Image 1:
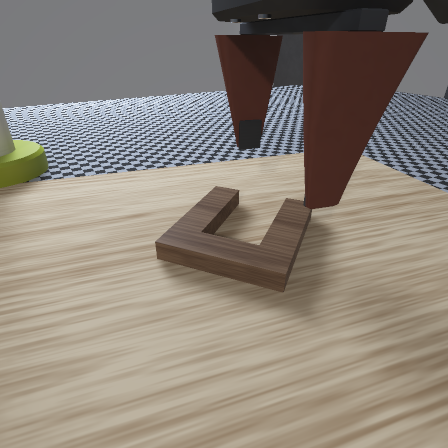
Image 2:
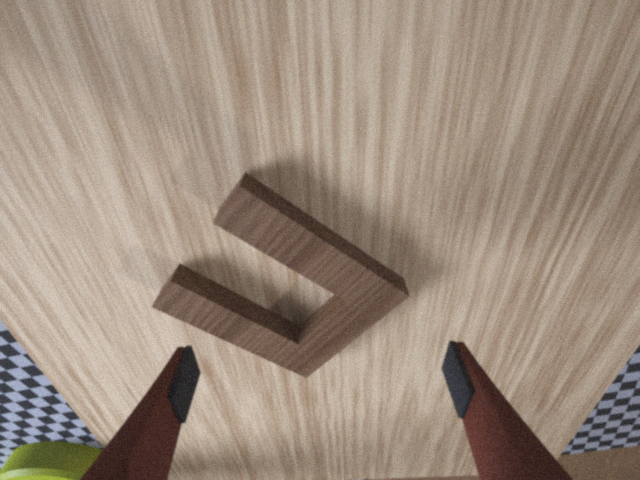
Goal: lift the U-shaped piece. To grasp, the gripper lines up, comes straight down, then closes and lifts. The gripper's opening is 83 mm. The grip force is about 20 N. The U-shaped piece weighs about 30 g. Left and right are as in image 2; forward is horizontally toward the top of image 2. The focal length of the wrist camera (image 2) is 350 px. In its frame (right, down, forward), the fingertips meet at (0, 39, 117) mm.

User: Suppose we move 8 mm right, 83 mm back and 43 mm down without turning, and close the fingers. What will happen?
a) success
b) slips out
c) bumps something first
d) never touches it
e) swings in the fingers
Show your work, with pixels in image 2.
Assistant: Open fingertips: (261, 386) and (407, 383)
Their height above the table: 7 mm
Way in: clear.
Between the pads: nothing. They close 7 mm to the side of it.
Answer: d

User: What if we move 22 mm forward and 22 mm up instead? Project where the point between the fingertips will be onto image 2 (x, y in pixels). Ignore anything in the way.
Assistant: (322, 375)

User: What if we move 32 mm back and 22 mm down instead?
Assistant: (320, 360)

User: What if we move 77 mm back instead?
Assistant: (320, 462)

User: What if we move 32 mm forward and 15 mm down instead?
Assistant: (320, 253)

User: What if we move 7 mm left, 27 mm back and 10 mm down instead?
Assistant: (302, 378)
